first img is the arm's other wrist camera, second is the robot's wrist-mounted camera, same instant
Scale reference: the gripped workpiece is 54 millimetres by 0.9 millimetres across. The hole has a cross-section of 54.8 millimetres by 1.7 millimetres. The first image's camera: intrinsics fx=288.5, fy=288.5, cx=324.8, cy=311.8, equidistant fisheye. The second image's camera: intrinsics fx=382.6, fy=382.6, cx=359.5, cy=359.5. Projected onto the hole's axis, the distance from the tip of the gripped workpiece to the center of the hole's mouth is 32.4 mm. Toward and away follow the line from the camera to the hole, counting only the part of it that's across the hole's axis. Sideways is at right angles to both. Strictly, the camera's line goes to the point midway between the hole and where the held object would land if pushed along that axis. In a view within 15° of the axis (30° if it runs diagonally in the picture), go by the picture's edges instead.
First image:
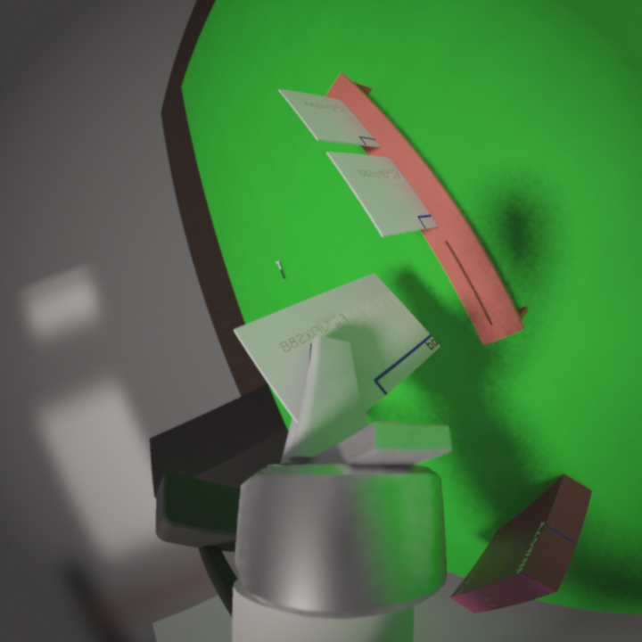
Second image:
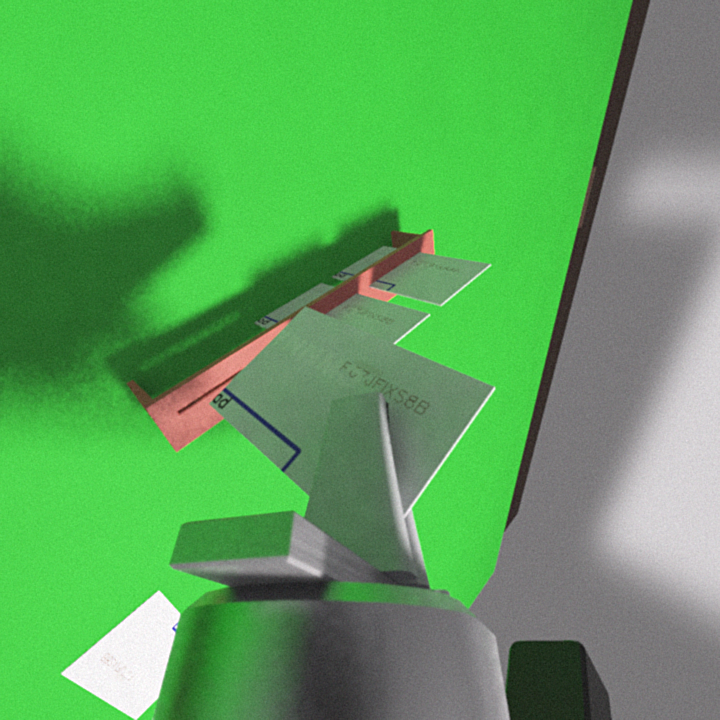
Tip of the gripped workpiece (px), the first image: (406, 308)
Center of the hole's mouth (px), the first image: (469, 282)
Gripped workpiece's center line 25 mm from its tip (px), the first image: (378, 325)
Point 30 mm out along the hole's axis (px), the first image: (446, 296)
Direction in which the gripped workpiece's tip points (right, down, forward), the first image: [0.73, -0.33, 0.60]
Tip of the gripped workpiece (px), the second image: (259, 352)
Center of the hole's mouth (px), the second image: (231, 378)
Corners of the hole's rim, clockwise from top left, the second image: (179, 410), (274, 348), (275, 351), (181, 413)
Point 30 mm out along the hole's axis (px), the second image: (266, 402)
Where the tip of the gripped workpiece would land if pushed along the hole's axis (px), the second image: (219, 331)
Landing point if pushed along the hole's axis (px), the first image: (435, 293)
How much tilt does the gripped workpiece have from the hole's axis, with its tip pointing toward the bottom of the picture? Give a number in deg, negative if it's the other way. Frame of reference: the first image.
-2
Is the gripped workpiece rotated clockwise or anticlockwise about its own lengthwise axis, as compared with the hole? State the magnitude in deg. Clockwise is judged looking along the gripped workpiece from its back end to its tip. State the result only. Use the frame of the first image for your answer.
16 degrees anticlockwise
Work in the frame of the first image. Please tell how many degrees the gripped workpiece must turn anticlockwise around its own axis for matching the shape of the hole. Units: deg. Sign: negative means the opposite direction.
-16
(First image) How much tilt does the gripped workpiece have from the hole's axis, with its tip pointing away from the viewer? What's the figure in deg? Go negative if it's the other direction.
+1
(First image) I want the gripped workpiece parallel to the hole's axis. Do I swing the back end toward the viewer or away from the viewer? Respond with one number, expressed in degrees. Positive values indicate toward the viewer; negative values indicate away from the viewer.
-1
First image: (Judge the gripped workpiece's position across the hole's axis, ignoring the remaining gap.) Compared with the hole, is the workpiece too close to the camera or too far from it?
Too far
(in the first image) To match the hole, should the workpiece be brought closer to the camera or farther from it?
Closer
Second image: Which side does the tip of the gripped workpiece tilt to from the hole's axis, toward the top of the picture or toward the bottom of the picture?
Up
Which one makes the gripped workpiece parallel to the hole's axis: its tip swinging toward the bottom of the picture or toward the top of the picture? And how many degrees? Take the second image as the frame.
2 degrees down
